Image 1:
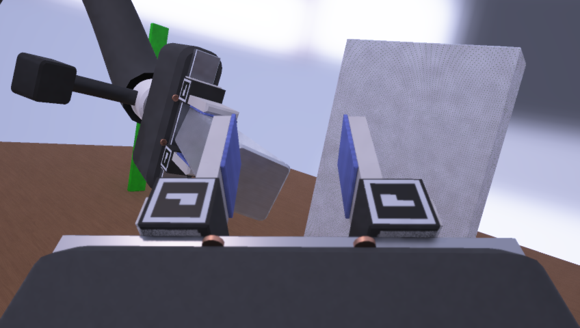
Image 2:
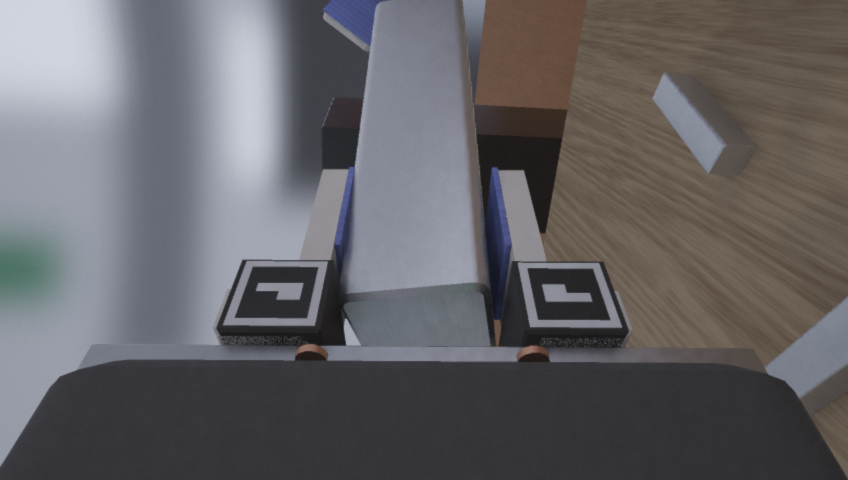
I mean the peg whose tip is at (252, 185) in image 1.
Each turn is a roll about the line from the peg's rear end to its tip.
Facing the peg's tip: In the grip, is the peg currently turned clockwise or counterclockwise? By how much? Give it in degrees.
clockwise, 10 degrees
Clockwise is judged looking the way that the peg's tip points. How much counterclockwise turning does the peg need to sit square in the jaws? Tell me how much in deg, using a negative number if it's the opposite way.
-10
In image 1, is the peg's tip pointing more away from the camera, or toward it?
toward
